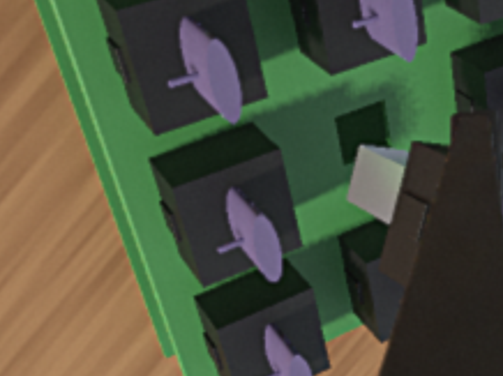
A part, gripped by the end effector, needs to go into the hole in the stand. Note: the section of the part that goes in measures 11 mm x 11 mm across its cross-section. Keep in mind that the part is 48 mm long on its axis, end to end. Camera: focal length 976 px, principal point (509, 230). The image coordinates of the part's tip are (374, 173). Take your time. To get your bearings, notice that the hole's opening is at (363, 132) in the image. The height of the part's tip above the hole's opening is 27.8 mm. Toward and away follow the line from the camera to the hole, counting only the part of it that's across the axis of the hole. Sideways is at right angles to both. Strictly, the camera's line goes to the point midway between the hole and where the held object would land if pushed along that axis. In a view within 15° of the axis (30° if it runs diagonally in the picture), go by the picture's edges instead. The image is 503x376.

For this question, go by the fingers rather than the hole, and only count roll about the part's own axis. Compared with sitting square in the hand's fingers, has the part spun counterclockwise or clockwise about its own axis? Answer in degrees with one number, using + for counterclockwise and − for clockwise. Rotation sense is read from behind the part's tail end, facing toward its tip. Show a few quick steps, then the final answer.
Across its tip, its midline runs from (368, 199) to (380, 148)
Square in the fingers, that would run from (378, 196) to (369, 150)
So it's rolled about 29° clockwise
=> -29

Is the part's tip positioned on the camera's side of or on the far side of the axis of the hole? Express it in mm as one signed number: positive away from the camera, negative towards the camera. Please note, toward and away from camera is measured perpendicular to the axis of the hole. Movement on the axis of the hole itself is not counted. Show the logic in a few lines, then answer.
Tip at (374, 173), hole at (363, 132)
Gap along the axis ≈ 27.8 mm
Pushed straight in, it lands at (312, 120)
Its miss has a component of 46.7 px towards the camera
Scale that way ≈ 3.78 px/mm
Offset = 46.7 / 3.78 = 12.4 mm
=> -12.4

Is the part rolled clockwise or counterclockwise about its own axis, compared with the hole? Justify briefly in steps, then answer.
Across its tip, its midline runs from (368, 199) to (380, 148)
Matched to the hole, that would run from (378, 196) to (369, 150)
So it's rolled about 29° clockwise
=> clockwise

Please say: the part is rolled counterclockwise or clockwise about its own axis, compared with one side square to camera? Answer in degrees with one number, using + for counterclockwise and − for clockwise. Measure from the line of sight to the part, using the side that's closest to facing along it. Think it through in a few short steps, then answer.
Across its tip, its midline runs from (368, 199) to (380, 148)
Square to the camera, that would run from (362, 197) to (386, 150)
So it's rolled about 18° counterclockwise
=> 18

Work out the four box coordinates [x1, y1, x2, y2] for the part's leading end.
[346, 146, 401, 200]

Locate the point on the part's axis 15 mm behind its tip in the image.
(422, 199)

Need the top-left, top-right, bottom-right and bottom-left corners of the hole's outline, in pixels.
(334, 117), (384, 99), (392, 147), (343, 166)

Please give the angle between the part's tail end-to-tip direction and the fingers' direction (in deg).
42°

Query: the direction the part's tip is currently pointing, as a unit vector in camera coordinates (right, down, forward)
[-0.68, -0.35, 0.64]

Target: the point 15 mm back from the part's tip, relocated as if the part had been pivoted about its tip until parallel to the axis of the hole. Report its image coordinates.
(413, 207)

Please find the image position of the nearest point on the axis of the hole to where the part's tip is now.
(427, 184)

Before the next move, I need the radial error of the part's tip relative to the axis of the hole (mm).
13.4 mm
